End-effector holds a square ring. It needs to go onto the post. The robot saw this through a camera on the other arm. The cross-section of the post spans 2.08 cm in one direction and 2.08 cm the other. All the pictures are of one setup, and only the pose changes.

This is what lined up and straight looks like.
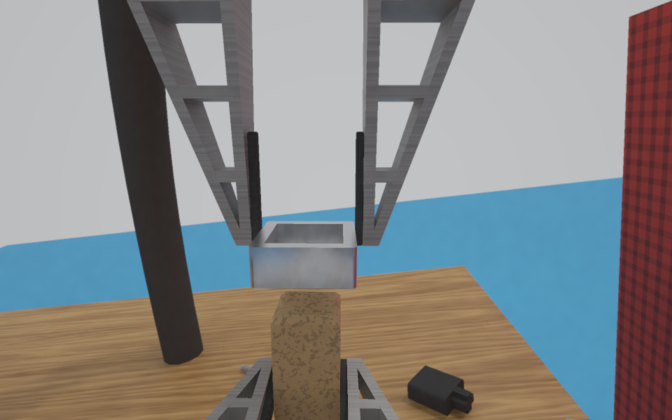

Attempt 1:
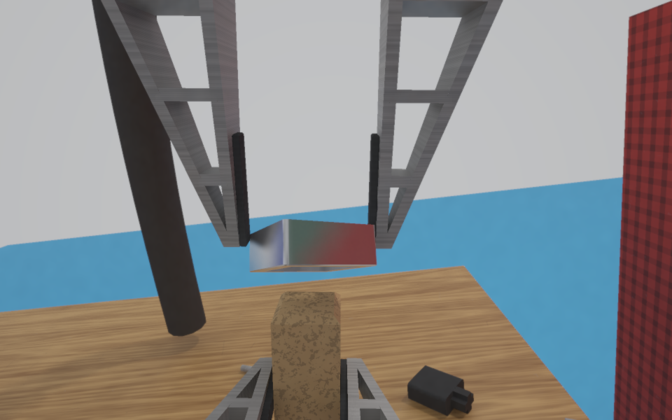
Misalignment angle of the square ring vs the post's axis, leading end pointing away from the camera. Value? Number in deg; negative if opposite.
-24
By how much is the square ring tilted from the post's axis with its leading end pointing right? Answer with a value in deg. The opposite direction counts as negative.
0
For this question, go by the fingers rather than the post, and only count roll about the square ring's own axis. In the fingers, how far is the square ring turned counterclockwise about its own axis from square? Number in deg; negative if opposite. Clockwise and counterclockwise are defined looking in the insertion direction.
31
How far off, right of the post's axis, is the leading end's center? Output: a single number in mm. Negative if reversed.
1.0
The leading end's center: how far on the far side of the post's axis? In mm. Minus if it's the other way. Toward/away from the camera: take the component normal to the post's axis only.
-3.1
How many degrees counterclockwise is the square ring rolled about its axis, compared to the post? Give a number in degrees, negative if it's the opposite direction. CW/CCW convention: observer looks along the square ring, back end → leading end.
31
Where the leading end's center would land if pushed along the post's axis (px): (311, 306)
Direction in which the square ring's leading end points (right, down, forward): [0.04, 0.98, -0.21]
